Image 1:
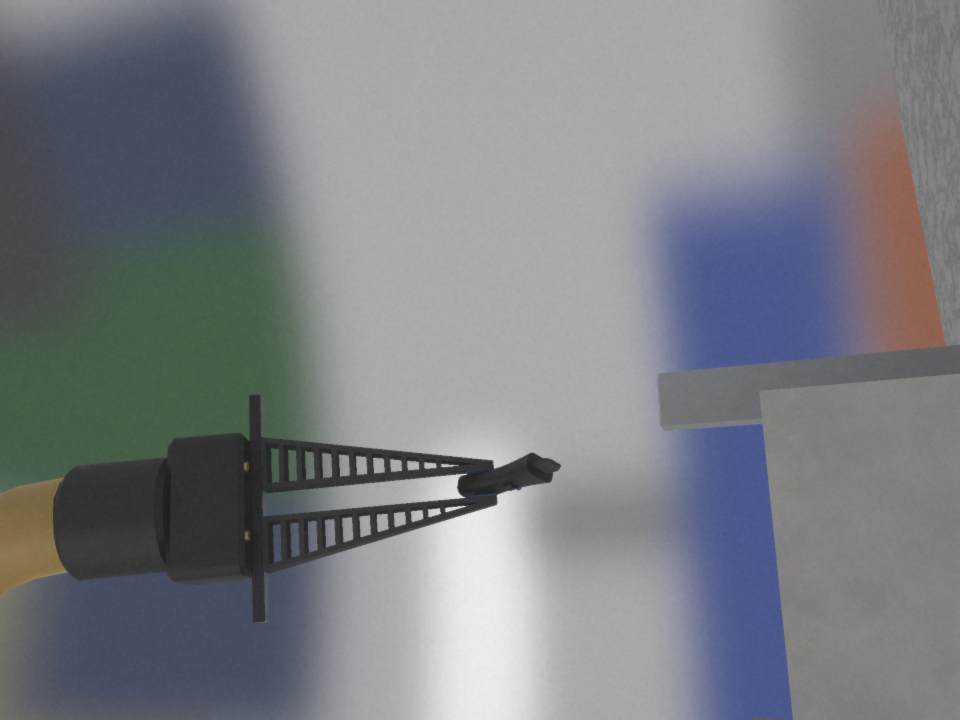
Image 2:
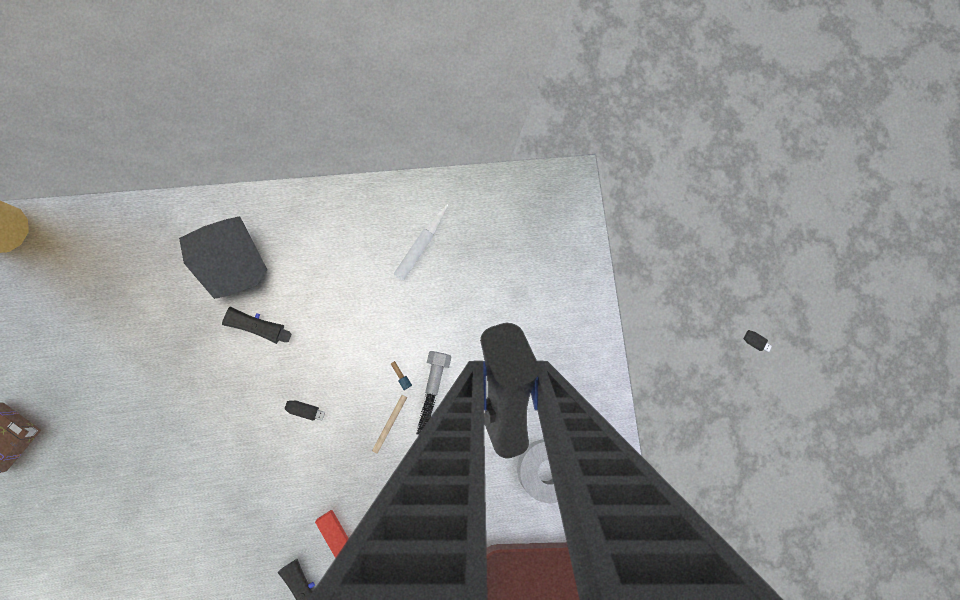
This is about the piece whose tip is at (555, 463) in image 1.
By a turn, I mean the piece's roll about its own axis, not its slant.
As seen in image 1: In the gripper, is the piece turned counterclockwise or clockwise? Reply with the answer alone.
clockwise
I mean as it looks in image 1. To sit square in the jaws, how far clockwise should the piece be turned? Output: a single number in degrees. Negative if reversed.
-20
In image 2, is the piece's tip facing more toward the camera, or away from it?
away
